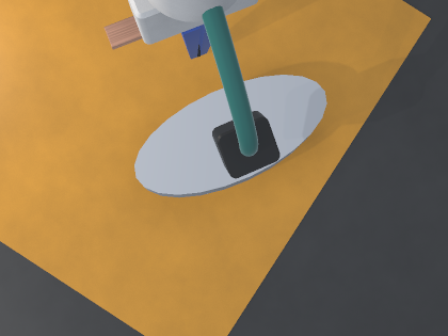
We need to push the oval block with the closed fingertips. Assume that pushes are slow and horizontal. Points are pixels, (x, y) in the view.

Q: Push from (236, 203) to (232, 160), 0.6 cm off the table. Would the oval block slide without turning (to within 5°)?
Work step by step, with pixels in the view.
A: In the view, it goes mostly up.
The center of mass is at (230, 137).
The push's line passes through the center of mass.
Pushing up, through the center of mass, slides it with almost no turn.
Answer: Yes.
